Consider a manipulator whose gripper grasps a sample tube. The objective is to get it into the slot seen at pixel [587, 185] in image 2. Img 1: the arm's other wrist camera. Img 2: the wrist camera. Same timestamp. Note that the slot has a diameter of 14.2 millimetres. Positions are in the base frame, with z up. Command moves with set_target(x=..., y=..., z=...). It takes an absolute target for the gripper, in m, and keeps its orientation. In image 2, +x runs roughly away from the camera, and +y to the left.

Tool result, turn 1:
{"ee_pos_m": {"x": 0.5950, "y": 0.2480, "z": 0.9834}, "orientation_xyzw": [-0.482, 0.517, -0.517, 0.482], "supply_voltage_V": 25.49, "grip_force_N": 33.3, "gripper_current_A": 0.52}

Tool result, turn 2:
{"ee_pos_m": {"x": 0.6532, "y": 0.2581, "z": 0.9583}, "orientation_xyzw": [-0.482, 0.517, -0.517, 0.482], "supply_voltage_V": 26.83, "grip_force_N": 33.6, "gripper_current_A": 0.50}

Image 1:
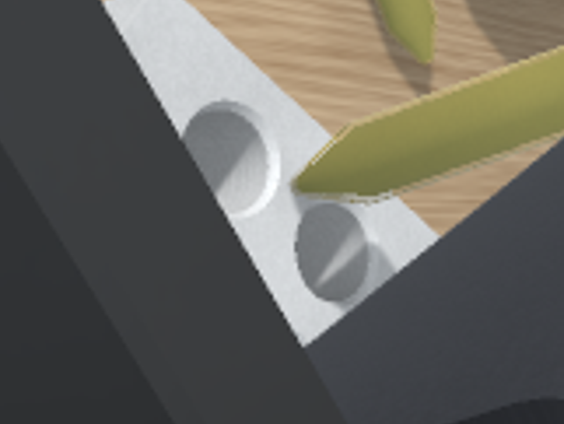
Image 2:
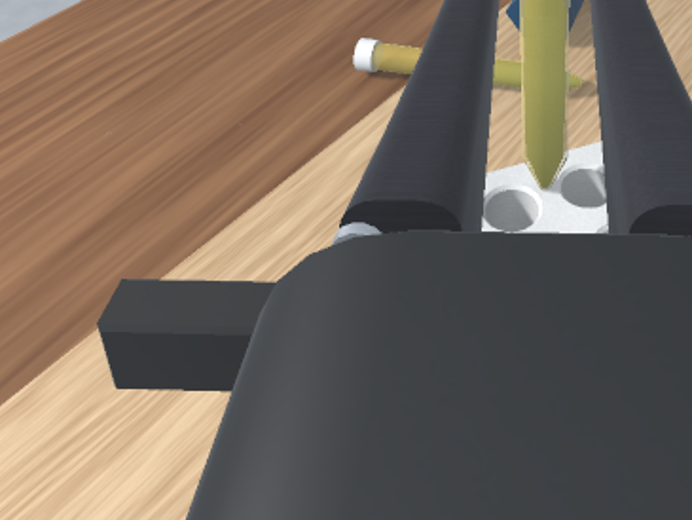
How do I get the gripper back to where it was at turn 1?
set_target(x=0.5950, y=0.2480, z=0.9834)
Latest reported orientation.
[-0.482, 0.517, -0.517, 0.482]
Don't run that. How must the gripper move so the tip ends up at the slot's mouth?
set_target(x=0.6534, y=0.2466, z=0.9581)
